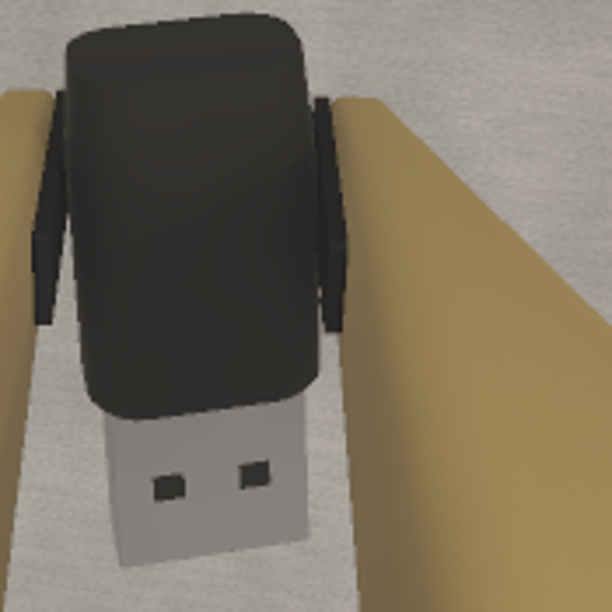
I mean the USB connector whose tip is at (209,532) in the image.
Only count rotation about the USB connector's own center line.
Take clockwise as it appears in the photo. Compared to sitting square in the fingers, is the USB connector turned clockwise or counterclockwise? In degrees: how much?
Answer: Counterclockwise, 10.9 degrees
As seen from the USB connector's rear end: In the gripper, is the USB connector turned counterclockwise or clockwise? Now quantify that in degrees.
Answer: Counterclockwise, 10.9 degrees
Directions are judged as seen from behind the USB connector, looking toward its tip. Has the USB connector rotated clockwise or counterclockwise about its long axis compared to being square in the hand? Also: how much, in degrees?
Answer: Counterclockwise, 10.9 degrees
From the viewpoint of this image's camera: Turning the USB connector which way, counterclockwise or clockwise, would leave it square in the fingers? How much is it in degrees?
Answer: Clockwise, 10.9 degrees
